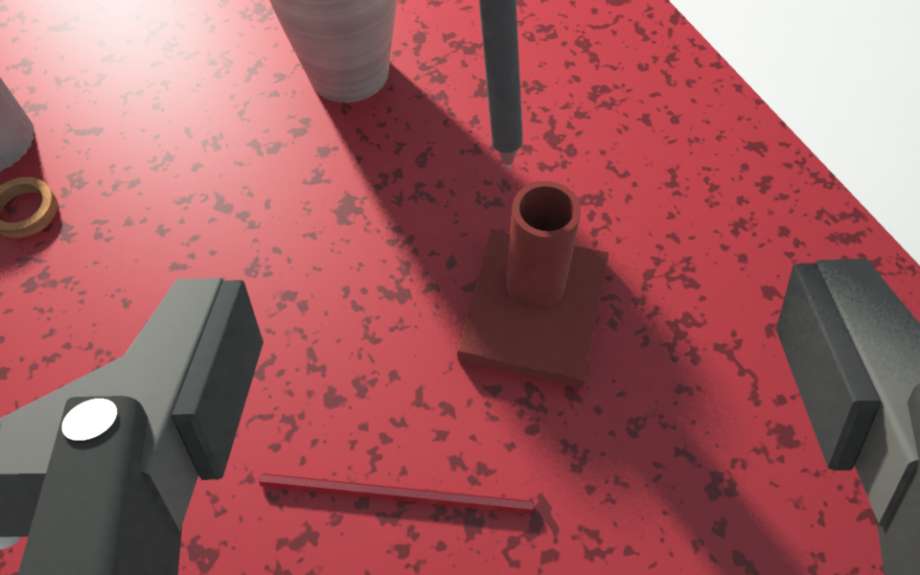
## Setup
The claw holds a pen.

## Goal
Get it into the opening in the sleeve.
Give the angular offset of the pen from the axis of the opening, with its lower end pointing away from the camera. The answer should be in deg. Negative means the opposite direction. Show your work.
If it were straight, the pen would be seen about 38° from end-on
It's seen about 43° from end-on
Its top leans 43 - 38 = 5° farther from the camera, so its lower end points closer to the camera
=> -5

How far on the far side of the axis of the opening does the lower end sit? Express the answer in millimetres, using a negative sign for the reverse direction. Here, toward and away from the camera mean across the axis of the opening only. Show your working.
Lower end at (509, 168), opening at (546, 208)
Gap along the axis ≈ 3.8 mm
Pushed straight in, it lands at (508, 176)
Its miss has a component of 28.5 px farther from the camera
Scale that way ≈ 2.81 px/mm
Offset = 28.5 / 2.81 = 10.1 mm
=> 10.1

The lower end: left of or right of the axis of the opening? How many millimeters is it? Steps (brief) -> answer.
Lower end at (509, 168), opening at (546, 208)
Gap along the axis ≈ 3.8 mm
Pushed straight in, it lands at (508, 176)
Its miss has a component of 40.9 px left
Scale that way ≈ 3.47 px/mm
Offset = 40.9 / 3.47 = 11.8 mm
=> 11.8 mm left

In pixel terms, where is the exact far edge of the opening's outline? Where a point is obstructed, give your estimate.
(548, 186)

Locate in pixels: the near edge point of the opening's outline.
(544, 231)

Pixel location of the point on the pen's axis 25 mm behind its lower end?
(504, 102)

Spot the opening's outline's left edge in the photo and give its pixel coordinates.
(519, 205)

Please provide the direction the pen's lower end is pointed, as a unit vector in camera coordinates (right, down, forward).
[0.09, 0.57, 0.82]

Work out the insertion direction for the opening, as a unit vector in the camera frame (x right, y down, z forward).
[0.00, 0.49, 0.87]

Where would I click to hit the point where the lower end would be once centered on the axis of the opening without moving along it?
(547, 200)

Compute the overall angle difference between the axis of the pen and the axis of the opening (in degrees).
7
